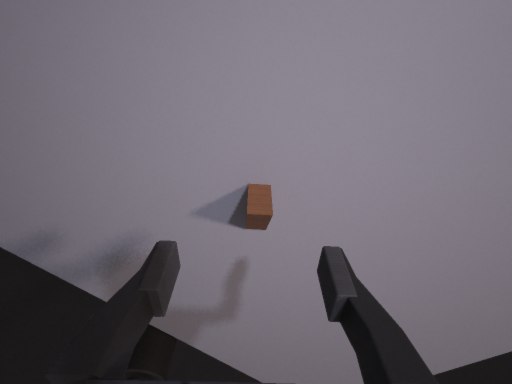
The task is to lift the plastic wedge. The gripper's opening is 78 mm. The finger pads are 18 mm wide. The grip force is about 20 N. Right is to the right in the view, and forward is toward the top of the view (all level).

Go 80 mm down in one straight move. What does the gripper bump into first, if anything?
Nothing
